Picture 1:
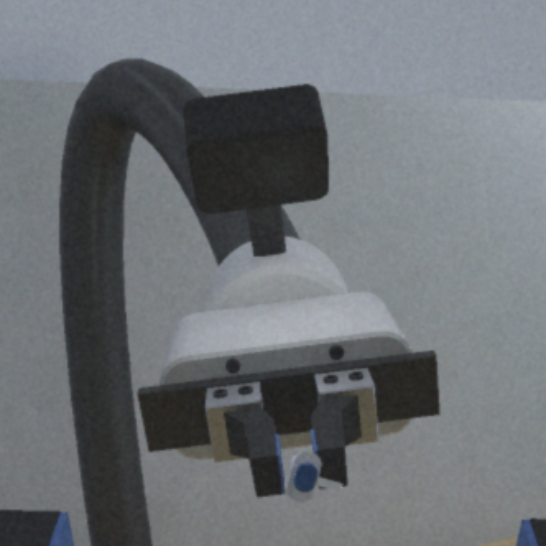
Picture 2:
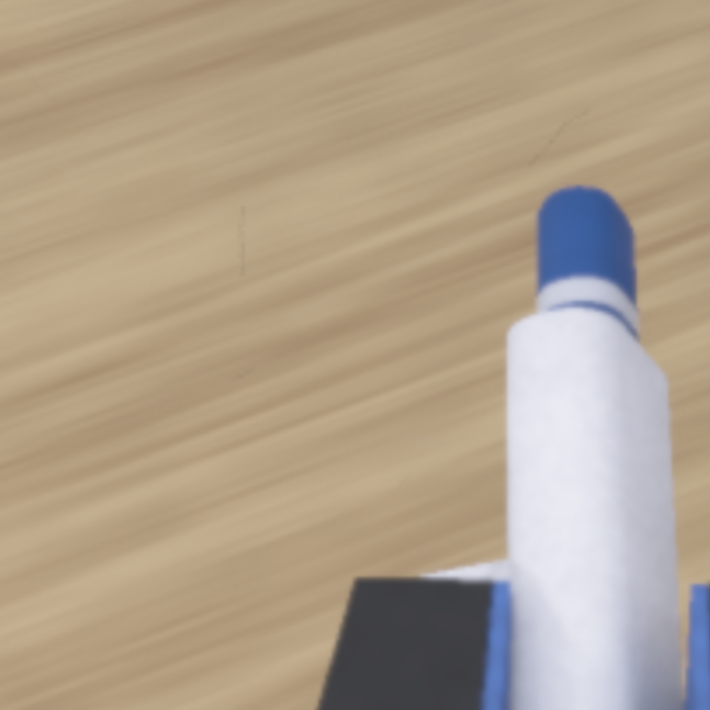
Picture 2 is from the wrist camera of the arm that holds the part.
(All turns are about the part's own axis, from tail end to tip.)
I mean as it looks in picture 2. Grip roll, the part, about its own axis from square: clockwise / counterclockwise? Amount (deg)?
counterclockwise, 23 deg
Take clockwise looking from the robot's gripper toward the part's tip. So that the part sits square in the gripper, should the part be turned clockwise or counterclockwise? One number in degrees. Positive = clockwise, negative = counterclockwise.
+23
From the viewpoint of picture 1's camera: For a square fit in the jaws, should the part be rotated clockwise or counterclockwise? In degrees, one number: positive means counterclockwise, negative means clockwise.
+23
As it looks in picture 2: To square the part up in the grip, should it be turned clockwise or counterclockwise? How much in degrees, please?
clockwise, 23 deg
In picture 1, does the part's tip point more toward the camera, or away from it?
toward
